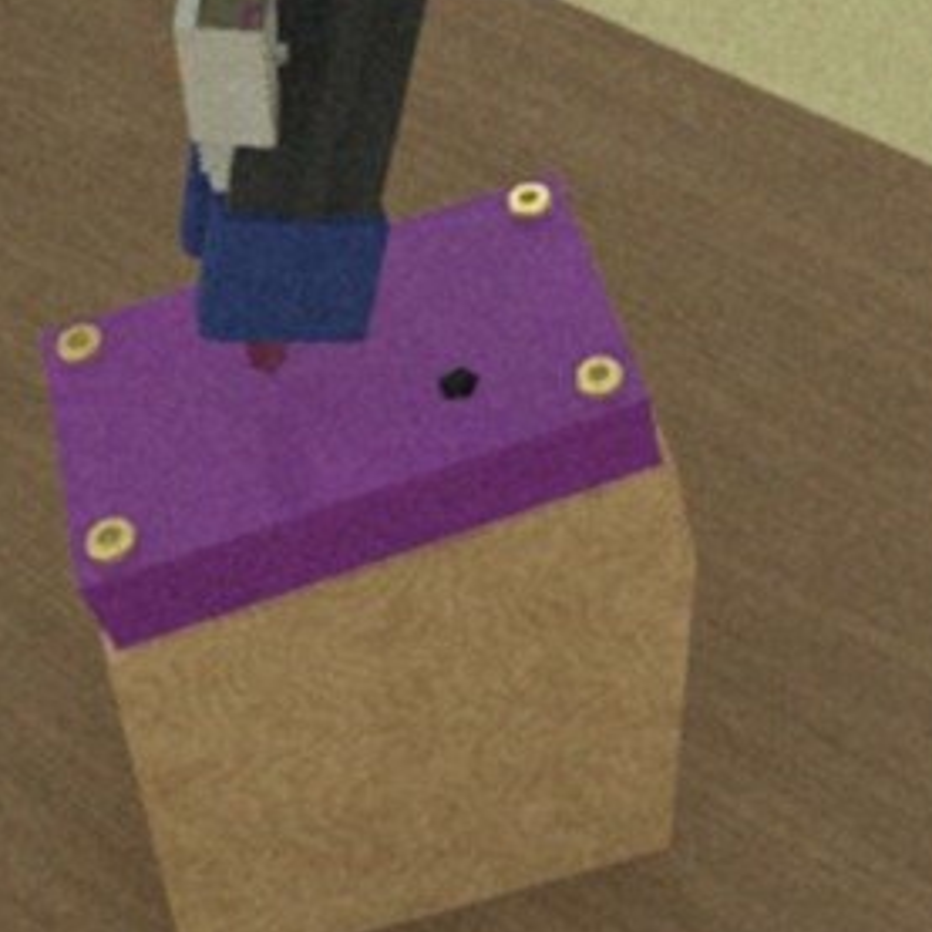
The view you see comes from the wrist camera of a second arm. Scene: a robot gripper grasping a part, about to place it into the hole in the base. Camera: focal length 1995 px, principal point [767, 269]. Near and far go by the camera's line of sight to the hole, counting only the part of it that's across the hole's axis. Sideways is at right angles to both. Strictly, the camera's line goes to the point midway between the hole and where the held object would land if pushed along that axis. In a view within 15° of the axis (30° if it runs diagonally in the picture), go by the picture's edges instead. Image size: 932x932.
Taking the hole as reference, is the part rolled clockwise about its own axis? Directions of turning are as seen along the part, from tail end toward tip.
Yes

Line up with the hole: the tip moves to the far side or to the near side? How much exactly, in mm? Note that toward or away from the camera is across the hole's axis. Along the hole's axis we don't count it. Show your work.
Tip at [267, 358], hole at [458, 384]
Gap along the axis ≈ 5.1 mm
Pushed straight in, it lands at [277, 380]
Its miss has a component of 66.8 px to the far side
Scale that way ≈ 5.22 px/mm
Offset = 66.8 / 5.22 = 12.8 mm
Final answer: 12.8 mm to the near side

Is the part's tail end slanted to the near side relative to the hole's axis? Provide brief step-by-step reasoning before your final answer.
Tip at [267, 358]
50 mm back along its center line: [242, 149]
If it were straight, that would be at [156, 100]
The difference has a component of 61.4 px to the near side
At about 5.32 px/mm, that's 61.4 / 5.32 = 11.5 mm
Its tail end leans asin(11.5 / 50) = 13° that way, so its tip points to the far side
Final answer: Yes

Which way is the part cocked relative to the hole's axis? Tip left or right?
Left
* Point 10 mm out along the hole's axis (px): [443, 339]
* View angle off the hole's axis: 41°
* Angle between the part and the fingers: 23°
